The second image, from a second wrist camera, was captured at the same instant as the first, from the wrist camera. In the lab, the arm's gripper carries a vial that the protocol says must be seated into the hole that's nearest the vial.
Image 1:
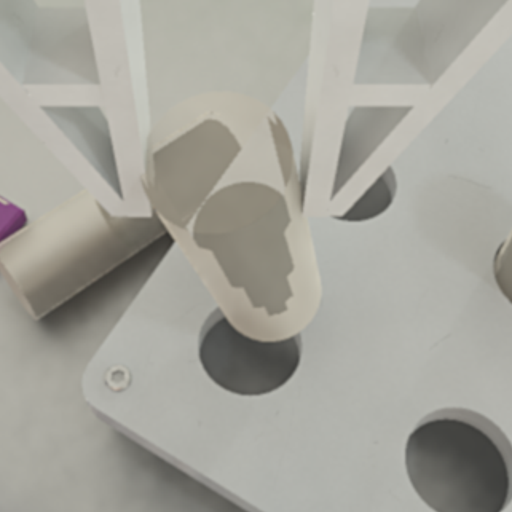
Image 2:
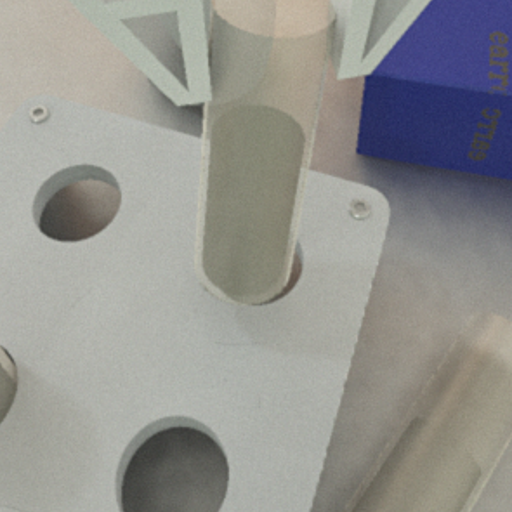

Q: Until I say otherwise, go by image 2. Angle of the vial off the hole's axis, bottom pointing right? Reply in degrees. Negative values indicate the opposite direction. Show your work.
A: Bottom at (242, 267)
50 mm back along its center line: (273, 11)
If it were straight, that would be at (223, 68)
The difference has a component of 55.7 px right
At about 8.4 px/mm, that's 55.7 / 8.4 = 6.6 mm
Its top leans asin(6.6 / 50) = 8° that way, so its bottom points left
So: -8
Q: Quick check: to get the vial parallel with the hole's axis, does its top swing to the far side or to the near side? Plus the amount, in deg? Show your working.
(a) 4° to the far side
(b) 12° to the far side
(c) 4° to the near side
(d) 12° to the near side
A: If it were straight, the vial would be seen about 26° from end-on
It's seen about 38° from end-on
Its top leans 38 - 26 = 12° to the far side, so its bottom points to the near side
So: d
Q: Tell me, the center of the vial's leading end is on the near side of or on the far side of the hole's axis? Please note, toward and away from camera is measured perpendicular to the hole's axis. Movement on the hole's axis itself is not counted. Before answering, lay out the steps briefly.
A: Image 2: bottom at (242, 267), hole at (256, 259)
Image 1: bottom at (270, 292), hole at (249, 344)
Let g be the gap along the axis, d the offset away from image 2's camera, and s the offset to the right in image 2
s ≈ -2.5 mm
In image 2 it looks -1.1 mm out along the axis: 0.44 g + 0.9 d + 0.02 s = -1.1
In image 1 it looks 8.1 mm out along the axis: 0.38 g - 0.92 d + 0.04 s = 8.1
Solving: g = 8.6 mm, d = -5.4 mm
So: near side
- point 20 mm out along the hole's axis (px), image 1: (253, 289)
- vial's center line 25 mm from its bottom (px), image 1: (249, 241)
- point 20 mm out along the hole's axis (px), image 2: (252, 200)
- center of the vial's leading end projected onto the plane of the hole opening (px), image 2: (244, 290)
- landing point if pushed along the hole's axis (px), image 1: (268, 315)
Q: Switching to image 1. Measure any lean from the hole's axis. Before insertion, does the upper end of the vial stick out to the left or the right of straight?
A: left
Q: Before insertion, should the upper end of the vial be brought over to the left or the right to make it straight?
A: right
